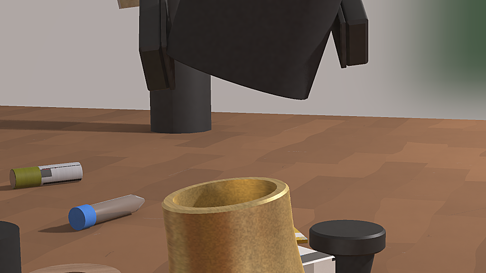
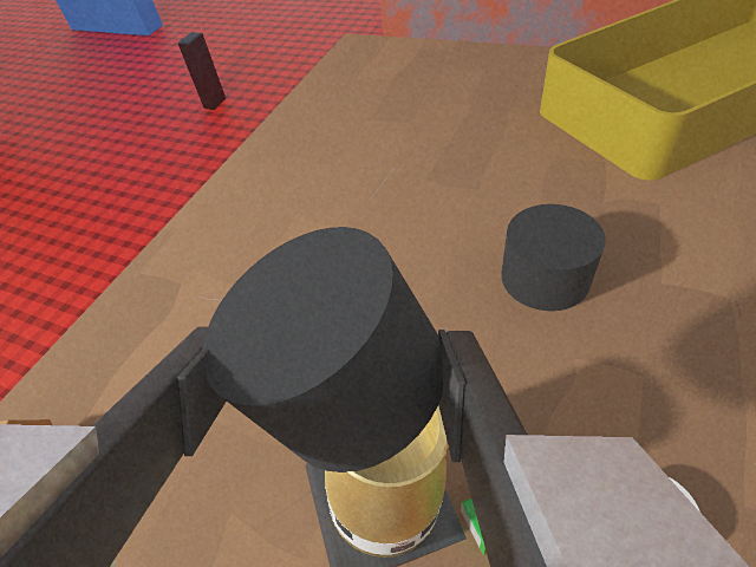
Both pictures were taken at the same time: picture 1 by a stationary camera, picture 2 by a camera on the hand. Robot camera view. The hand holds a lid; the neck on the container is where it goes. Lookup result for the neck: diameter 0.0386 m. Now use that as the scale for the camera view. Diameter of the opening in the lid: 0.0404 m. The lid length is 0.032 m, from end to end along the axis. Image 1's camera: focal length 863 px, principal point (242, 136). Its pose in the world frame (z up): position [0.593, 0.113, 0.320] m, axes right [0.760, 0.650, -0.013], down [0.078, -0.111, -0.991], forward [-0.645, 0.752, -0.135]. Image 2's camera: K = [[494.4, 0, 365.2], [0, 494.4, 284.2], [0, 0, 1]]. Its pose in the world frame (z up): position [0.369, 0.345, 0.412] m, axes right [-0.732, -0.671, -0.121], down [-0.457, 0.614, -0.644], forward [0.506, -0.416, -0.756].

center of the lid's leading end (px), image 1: (236, 74)
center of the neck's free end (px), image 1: (224, 192)
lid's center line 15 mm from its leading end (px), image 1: (251, 27)
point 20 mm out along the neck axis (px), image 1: (216, 127)
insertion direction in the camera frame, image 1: [0.13, 0.98, 0.17]
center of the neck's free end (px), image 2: (387, 422)
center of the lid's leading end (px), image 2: (360, 382)
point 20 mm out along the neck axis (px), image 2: (389, 389)
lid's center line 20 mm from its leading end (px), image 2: (320, 337)
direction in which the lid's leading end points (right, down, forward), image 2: [0.43, 0.63, 0.65]
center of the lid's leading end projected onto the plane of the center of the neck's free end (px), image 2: (361, 442)
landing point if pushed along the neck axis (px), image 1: (250, 184)
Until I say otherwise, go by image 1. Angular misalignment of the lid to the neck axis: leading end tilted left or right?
left
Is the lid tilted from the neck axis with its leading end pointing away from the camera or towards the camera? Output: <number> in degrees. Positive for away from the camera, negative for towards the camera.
1
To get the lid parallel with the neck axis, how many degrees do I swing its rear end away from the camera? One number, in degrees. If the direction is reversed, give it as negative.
1
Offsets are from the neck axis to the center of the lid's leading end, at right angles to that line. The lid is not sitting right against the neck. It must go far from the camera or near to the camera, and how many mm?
Near to the camera, by 6 mm.
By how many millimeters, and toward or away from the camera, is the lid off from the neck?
6 mm away from the camera.
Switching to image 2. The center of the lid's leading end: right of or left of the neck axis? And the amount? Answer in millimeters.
8 mm left
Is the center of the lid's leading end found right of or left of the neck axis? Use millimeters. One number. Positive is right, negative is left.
-8
